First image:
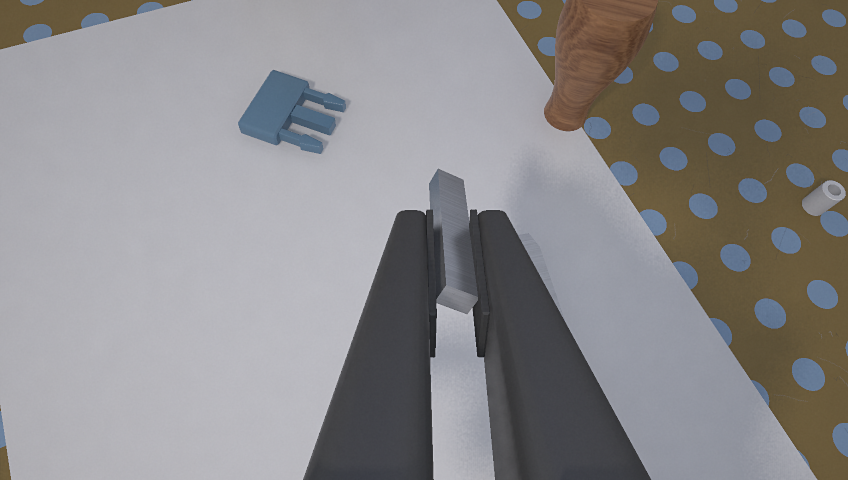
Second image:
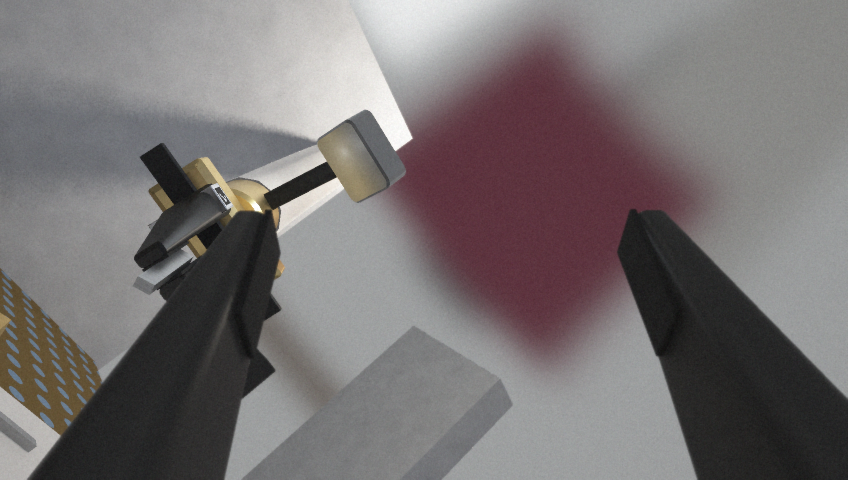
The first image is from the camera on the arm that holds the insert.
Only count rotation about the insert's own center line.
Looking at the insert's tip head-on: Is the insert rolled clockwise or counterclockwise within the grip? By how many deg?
26.5° counterclockwise
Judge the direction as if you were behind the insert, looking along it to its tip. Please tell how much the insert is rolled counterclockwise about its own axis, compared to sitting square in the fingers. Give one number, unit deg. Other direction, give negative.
-26.5
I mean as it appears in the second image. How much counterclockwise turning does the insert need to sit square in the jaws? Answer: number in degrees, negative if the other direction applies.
-26.5
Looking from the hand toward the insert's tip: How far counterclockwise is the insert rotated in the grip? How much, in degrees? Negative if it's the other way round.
-26.5
